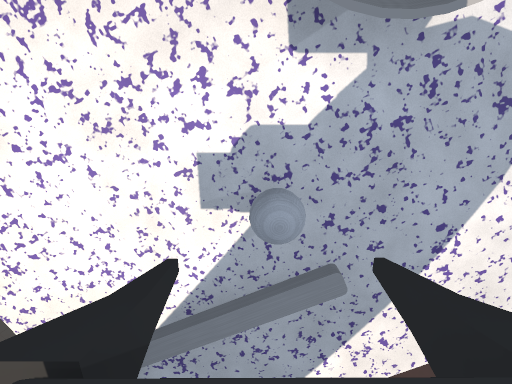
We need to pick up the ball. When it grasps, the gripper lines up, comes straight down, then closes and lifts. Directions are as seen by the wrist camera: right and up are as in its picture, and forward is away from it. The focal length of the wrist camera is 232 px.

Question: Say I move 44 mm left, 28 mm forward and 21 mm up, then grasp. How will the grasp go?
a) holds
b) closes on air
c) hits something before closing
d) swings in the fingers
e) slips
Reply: c

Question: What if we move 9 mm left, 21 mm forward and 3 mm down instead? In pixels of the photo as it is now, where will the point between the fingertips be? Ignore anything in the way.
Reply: (257, 258)

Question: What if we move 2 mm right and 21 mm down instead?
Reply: (280, 304)

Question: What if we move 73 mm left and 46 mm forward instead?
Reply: (167, 244)

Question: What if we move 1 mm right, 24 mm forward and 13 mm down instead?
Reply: (274, 273)
